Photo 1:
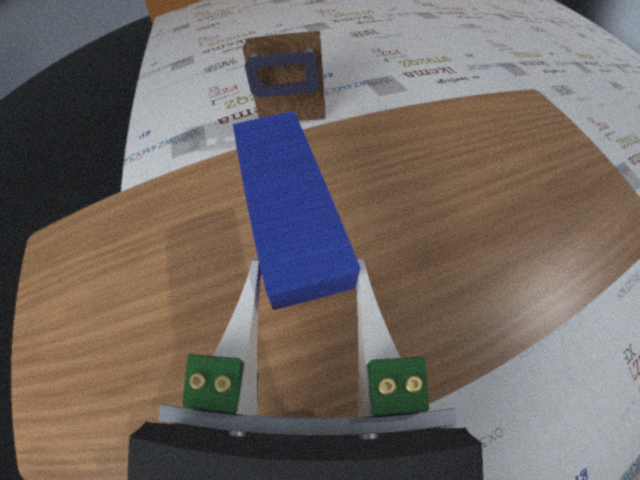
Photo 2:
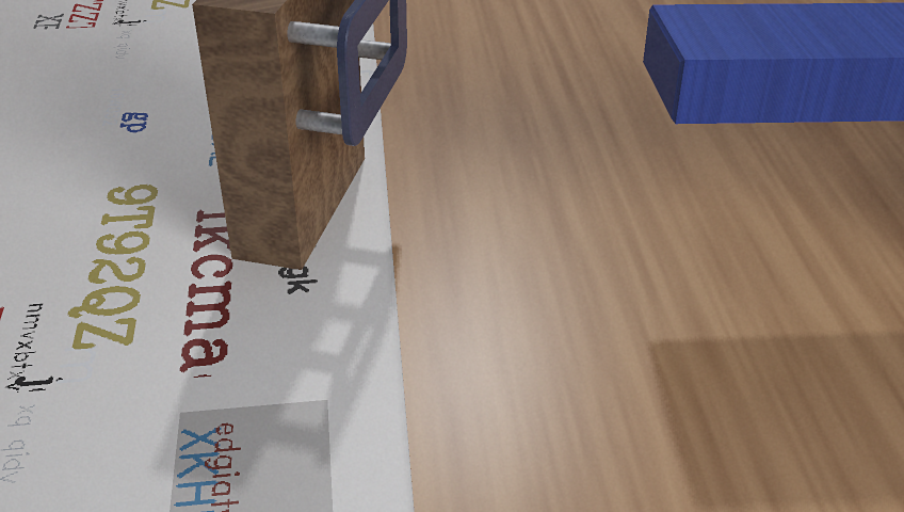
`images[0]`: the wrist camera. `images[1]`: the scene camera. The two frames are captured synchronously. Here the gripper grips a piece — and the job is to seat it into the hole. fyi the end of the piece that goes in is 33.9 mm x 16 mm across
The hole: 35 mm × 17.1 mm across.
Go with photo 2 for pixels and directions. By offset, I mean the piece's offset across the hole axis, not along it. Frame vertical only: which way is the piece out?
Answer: Toward the top

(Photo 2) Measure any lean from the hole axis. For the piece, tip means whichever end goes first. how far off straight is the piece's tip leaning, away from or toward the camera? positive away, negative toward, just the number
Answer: -15.1°

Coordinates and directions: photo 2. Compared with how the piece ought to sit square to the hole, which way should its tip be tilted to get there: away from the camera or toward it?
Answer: Away from the camera

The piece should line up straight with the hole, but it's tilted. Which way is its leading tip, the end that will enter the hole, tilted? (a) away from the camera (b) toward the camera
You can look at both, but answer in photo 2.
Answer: b

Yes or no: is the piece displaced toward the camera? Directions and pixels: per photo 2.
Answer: Yes

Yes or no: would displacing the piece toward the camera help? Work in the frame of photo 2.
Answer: No

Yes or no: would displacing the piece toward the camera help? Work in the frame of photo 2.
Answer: No

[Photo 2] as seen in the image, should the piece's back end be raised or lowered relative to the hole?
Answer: it should be lowered.

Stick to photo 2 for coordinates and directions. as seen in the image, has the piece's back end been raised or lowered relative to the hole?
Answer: it's been raised.
